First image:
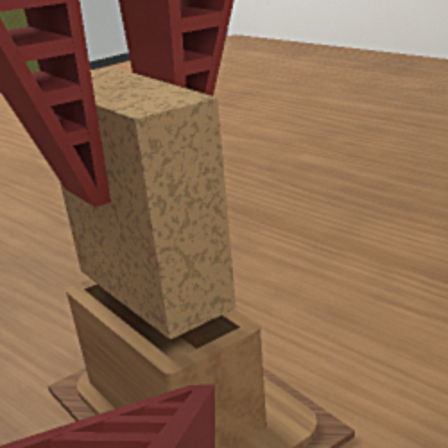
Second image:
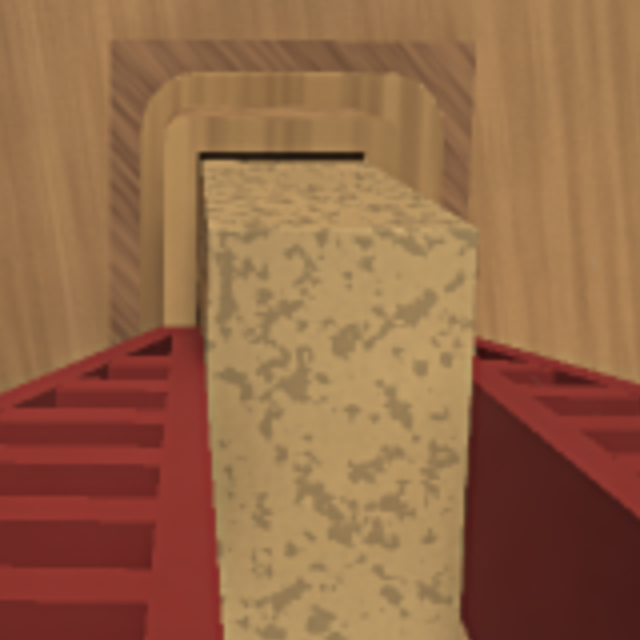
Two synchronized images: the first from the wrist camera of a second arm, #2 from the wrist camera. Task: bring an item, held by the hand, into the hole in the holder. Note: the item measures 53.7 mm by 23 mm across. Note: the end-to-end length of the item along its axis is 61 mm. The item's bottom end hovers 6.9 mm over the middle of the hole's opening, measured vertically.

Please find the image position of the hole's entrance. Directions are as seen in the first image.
x=157, y=307
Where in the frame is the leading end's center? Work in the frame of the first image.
x=154, y=289
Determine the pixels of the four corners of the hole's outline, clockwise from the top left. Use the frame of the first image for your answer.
x=83, y=289, x=145, y=264, x=240, y=327, x=173, y=360
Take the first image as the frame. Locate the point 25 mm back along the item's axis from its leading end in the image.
x=141, y=215
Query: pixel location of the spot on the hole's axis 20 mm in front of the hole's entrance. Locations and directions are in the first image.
x=148, y=251
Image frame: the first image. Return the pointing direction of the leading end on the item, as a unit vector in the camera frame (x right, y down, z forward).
[0.05, 0.83, 0.55]
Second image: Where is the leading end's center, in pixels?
x=279, y=348
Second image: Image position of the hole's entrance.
x=277, y=335
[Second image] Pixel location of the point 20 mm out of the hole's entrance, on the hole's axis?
x=289, y=374
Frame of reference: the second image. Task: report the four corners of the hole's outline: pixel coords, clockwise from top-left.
x=198, y=151, x=365, y=152, x=352, y=511, x=194, y=509
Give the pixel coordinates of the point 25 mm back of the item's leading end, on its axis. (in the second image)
x=295, y=403
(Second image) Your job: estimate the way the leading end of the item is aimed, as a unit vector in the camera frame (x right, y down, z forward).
[0.02, -0.15, 0.99]
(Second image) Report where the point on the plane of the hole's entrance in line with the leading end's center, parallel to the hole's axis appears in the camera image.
x=275, y=336
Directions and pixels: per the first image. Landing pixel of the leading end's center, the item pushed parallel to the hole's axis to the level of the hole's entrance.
x=157, y=307
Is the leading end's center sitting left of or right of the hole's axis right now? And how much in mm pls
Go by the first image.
0.2 mm left
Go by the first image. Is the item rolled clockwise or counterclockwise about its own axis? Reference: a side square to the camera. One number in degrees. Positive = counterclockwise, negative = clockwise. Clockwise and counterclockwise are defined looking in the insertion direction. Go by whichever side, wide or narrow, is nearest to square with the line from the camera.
27
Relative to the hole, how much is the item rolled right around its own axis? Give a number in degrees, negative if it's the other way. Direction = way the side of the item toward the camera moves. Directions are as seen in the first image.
0
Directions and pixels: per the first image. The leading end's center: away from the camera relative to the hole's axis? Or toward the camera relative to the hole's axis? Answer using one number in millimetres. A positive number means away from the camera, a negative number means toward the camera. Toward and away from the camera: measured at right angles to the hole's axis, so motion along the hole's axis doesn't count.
-0.2
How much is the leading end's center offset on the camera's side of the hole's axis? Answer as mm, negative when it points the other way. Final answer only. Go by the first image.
0.2
